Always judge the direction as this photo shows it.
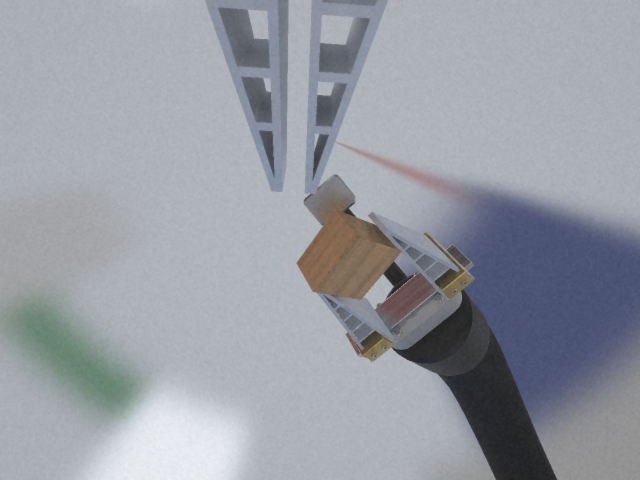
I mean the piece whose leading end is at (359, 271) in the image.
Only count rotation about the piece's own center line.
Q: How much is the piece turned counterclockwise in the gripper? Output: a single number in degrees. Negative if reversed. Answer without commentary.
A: 16
